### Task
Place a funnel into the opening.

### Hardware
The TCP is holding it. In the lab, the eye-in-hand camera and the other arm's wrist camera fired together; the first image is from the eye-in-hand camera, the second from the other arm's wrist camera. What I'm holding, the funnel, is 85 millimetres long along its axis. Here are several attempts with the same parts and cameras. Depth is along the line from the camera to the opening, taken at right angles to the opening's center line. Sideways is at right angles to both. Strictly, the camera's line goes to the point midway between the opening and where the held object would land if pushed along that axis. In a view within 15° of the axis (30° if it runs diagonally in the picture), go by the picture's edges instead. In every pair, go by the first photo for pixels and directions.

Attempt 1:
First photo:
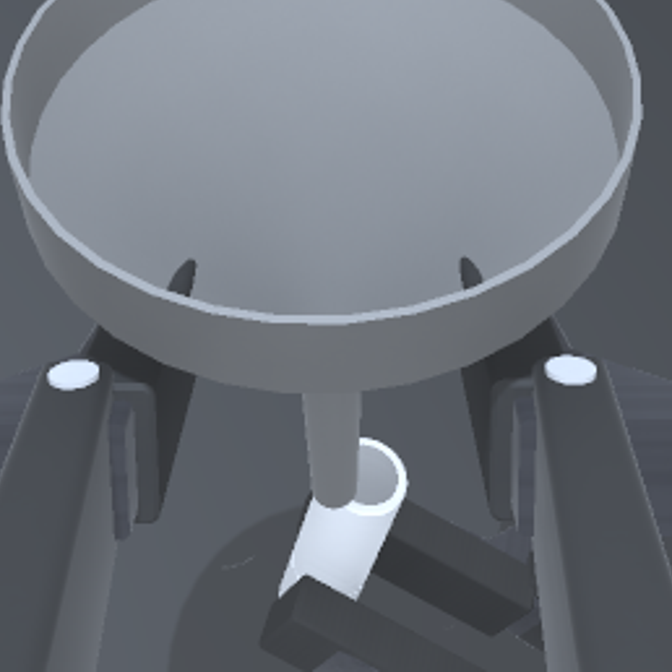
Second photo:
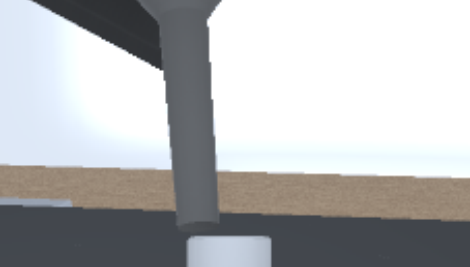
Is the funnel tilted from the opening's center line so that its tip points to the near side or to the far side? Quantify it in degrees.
far side, 6 deg

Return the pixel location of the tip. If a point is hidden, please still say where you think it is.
(334, 487)

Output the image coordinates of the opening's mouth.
(366, 474)

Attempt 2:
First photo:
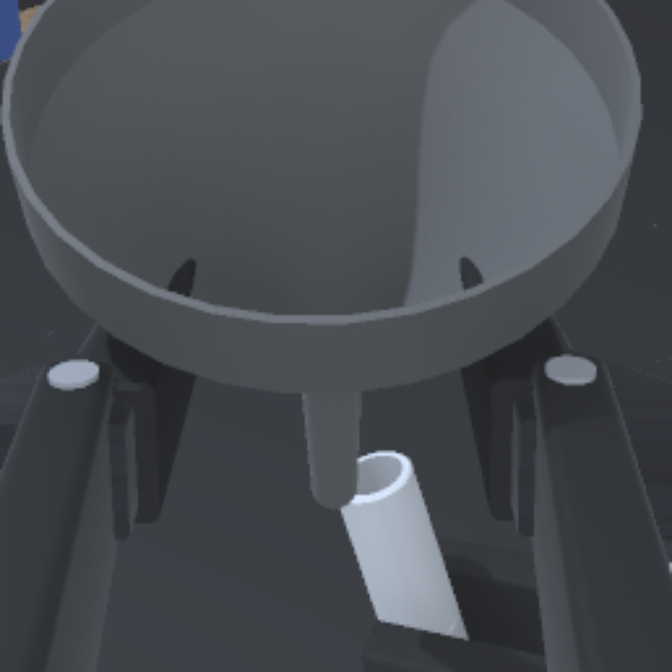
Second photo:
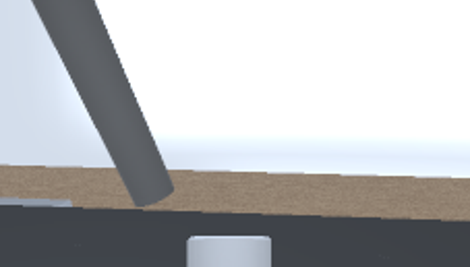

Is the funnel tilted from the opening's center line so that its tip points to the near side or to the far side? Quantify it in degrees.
far side, 32 deg

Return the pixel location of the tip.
(334, 487)

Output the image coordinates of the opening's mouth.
(372, 474)

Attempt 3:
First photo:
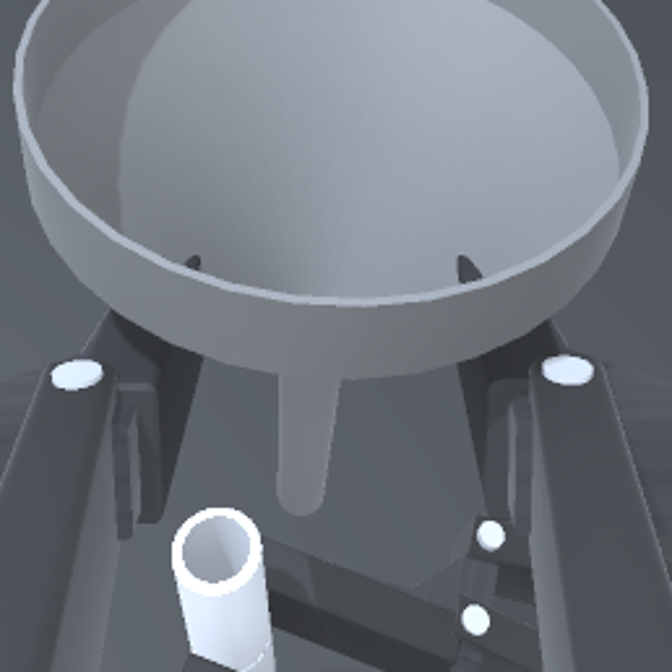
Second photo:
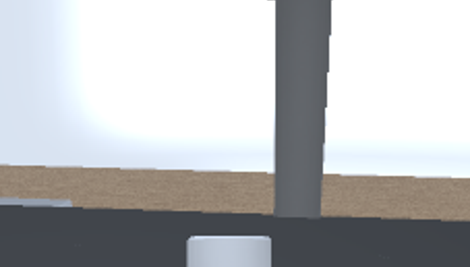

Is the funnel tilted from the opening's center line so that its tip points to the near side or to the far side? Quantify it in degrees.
0 deg

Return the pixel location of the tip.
(300, 493)

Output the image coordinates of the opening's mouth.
(216, 548)

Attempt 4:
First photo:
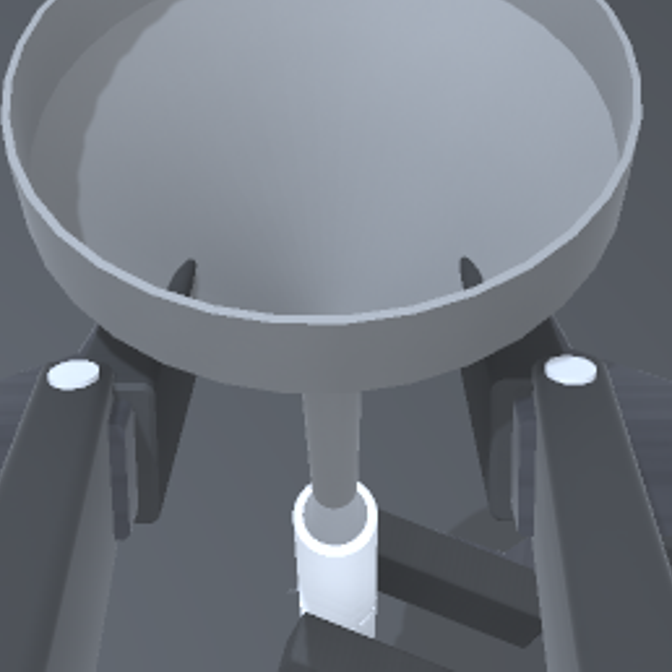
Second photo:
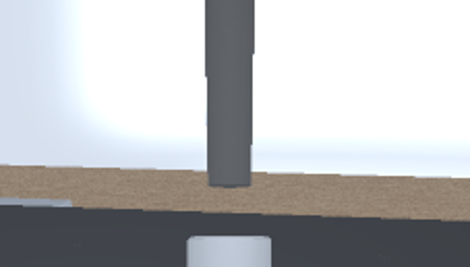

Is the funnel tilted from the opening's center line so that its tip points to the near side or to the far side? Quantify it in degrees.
0 deg

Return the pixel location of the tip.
(334, 487)

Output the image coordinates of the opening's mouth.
(335, 513)

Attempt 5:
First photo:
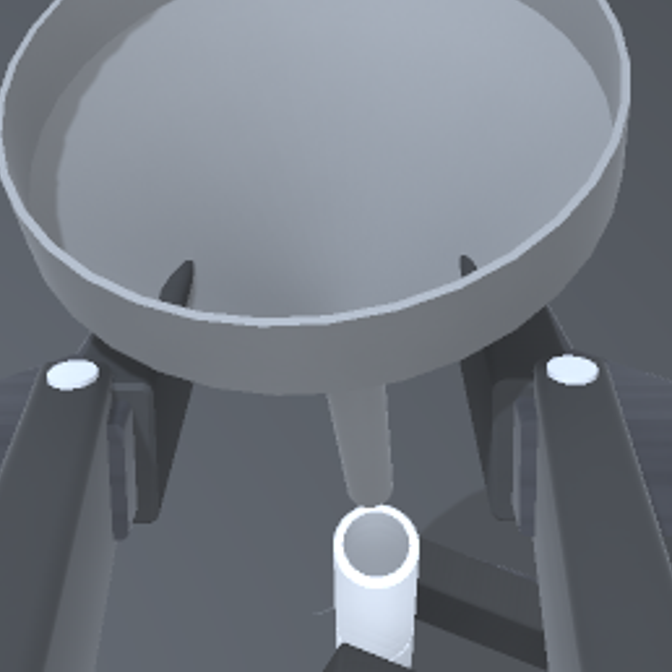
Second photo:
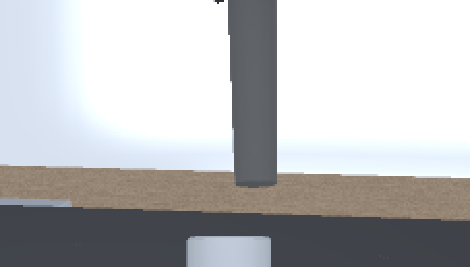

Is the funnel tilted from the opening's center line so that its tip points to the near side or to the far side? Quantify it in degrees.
0 deg

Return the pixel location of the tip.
(370, 486)

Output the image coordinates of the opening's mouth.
(376, 543)

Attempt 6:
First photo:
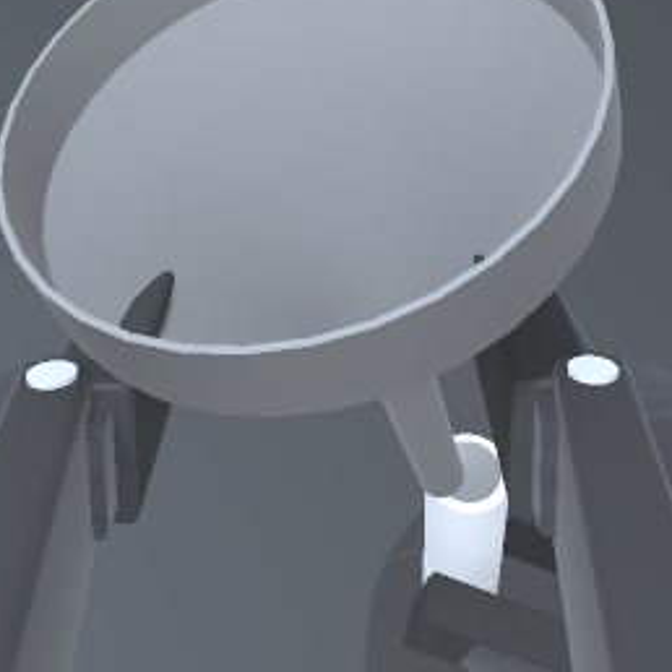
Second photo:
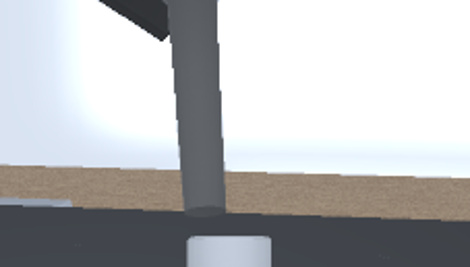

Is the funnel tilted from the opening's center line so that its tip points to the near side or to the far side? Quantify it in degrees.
far side, 2 deg

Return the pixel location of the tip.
(441, 475)

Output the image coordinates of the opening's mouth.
(468, 471)
